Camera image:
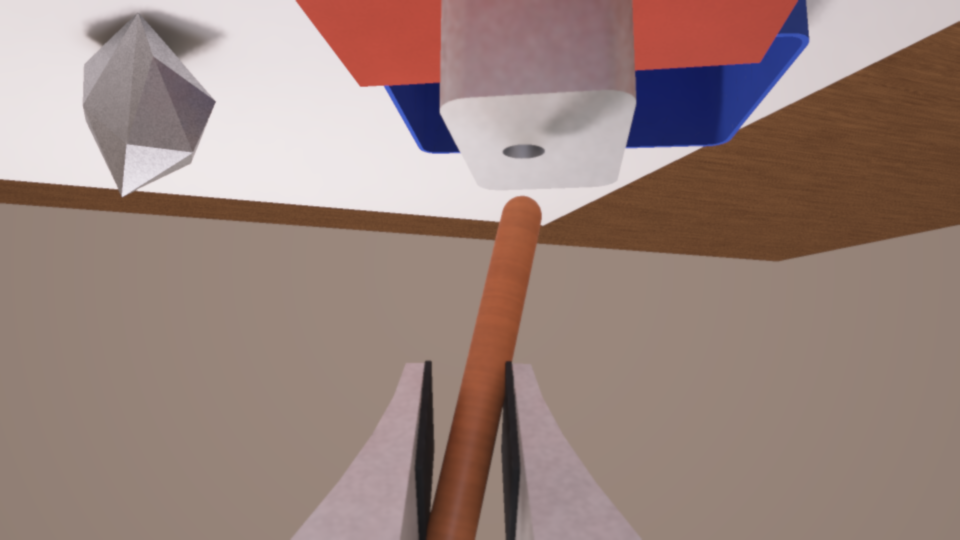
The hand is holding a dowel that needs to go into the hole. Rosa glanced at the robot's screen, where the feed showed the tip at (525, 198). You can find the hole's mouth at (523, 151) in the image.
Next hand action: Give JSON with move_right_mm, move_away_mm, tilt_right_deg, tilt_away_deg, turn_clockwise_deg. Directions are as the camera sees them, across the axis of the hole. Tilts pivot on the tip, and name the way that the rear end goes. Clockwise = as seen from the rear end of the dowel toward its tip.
{"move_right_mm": -0.2, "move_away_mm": 1.8, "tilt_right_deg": 11, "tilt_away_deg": 15, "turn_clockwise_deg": 0}
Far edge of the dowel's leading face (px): (525, 203)
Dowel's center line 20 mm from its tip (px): (497, 323)
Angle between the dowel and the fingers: 37°
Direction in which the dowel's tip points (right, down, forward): [0.22, -0.90, 0.38]
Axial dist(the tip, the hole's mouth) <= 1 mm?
No
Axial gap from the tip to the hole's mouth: 8 mm
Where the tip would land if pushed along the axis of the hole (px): (525, 147)
